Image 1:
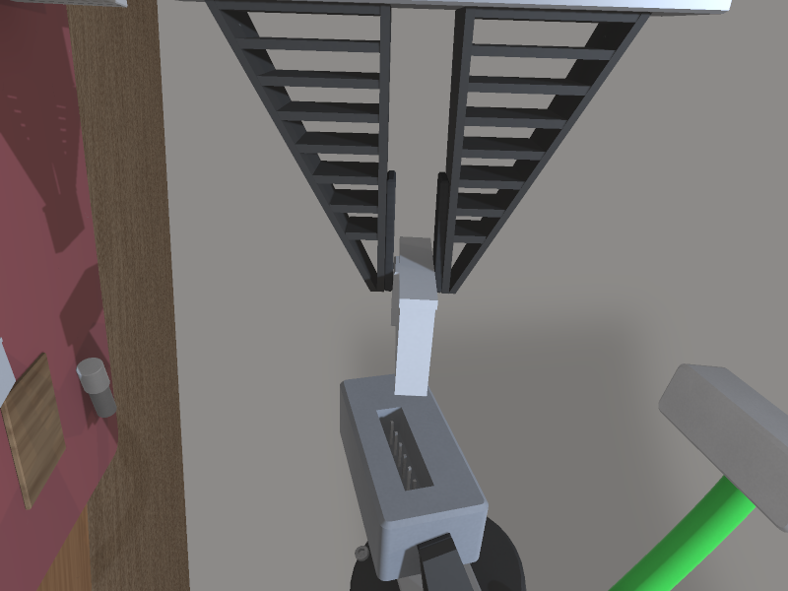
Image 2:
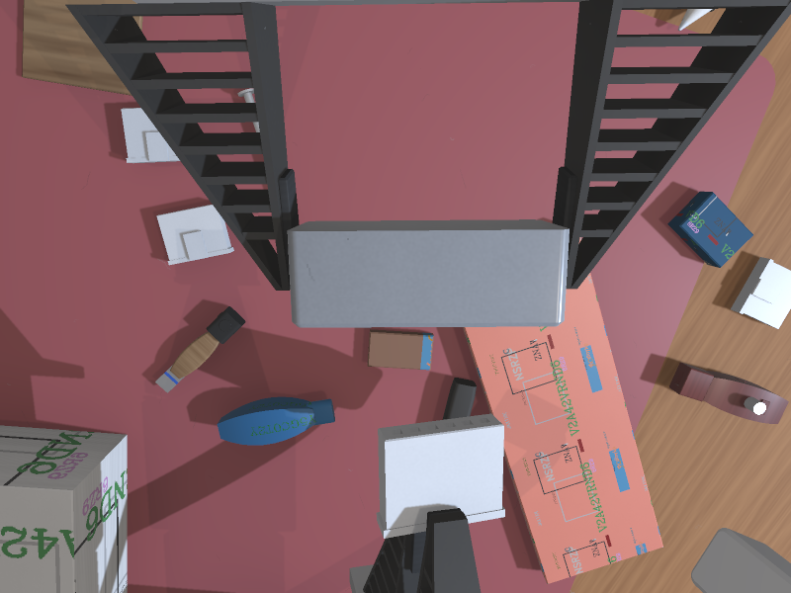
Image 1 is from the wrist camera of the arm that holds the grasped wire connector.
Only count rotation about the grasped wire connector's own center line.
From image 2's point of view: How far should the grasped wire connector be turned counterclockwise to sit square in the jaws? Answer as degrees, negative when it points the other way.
0
